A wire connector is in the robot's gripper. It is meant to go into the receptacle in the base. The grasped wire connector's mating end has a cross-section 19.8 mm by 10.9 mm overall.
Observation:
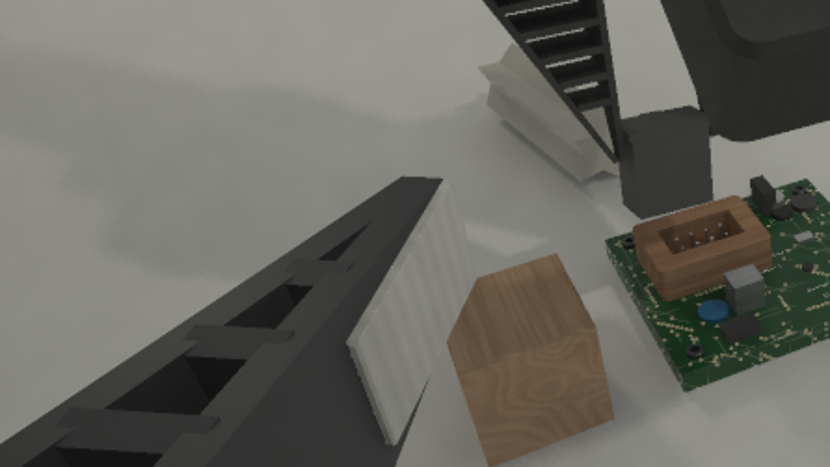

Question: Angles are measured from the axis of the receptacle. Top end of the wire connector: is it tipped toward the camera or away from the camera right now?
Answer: away
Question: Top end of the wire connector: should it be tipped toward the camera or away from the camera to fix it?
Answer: toward
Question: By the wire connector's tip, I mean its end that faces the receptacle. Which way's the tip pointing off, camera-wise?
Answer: Toward the camera.
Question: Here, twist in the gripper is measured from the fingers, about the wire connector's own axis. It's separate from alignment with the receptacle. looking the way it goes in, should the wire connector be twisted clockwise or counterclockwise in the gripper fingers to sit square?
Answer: clockwise
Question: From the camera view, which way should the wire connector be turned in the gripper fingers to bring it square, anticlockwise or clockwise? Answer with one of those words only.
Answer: clockwise
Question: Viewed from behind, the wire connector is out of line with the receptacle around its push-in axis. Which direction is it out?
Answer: Counterclockwise
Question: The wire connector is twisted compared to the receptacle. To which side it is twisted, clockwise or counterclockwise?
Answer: Counterclockwise
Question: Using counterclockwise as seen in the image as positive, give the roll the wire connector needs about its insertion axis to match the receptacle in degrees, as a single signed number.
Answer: -5
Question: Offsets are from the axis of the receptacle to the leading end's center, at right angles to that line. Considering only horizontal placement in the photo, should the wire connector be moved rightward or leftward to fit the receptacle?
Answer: It should be moved rightward.
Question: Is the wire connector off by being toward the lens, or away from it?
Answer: Toward the lens, 4 mm.
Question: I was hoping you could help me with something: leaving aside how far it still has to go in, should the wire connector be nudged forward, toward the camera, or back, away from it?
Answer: back
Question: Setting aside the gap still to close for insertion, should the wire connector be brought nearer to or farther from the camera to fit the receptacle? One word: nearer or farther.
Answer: farther
